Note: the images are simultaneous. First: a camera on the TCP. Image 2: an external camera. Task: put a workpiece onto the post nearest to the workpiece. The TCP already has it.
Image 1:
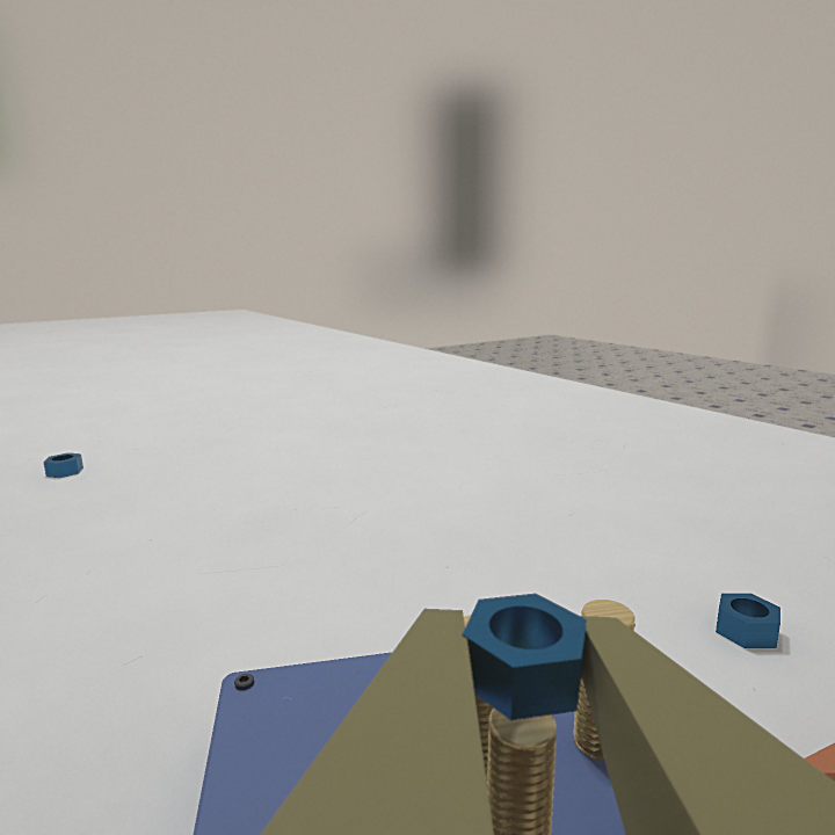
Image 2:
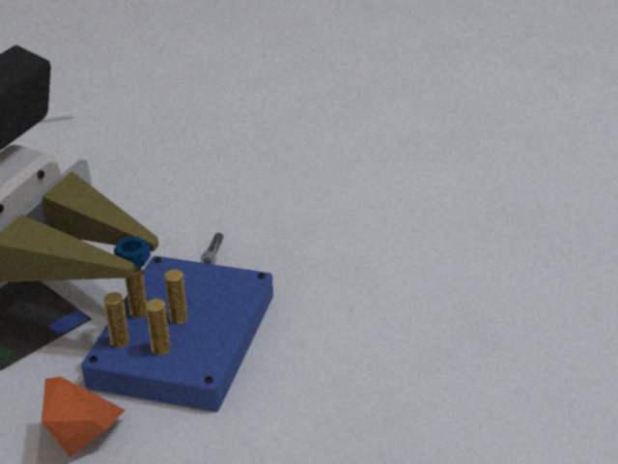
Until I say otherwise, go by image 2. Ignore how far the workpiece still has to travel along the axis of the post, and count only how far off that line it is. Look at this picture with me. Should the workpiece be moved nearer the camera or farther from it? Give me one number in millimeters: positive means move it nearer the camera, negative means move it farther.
-1 mm
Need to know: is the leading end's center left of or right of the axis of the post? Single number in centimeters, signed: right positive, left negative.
0.1
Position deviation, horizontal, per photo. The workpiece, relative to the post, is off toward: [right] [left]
Right
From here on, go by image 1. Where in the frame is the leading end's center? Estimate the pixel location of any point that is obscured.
(523, 677)
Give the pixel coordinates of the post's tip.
(522, 720)
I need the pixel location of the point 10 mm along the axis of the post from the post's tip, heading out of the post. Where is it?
(524, 661)
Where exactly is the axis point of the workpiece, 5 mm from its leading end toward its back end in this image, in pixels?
(524, 647)
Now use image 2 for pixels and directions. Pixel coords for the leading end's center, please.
(133, 259)
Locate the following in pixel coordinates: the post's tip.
(132, 268)
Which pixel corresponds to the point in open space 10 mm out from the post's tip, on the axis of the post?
(130, 253)
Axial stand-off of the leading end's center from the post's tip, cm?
0.6 cm
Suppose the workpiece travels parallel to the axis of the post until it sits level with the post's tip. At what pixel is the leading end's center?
(134, 269)
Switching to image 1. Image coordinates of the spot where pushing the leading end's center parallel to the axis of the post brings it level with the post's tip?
(521, 714)
